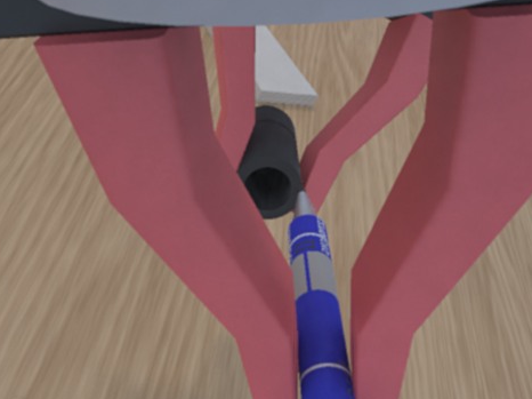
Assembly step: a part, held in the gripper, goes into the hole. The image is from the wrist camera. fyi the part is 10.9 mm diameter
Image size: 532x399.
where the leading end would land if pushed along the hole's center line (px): [298, 161]
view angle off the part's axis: 29 degrees
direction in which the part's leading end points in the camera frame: [-0.04, -0.67, 0.74]
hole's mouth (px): [267, 189]
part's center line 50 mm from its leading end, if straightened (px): [313, 285]
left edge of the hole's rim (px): [243, 191]
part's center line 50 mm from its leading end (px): [313, 285]
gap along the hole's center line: 16.3 mm
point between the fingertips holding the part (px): [324, 383]

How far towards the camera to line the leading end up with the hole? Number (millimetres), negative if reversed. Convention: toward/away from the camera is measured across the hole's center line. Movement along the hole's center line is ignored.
-9.2
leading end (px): [301, 186]

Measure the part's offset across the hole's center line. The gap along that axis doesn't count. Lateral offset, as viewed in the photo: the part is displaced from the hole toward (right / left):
Right

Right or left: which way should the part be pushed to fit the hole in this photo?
It should be pushed to the left.
